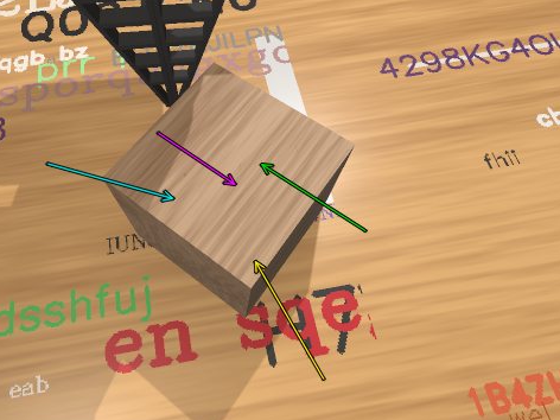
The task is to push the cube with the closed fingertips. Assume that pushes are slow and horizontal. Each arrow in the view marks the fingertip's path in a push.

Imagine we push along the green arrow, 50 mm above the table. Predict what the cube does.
It slides, and turns counterclockwise by about 20° (seen from above).
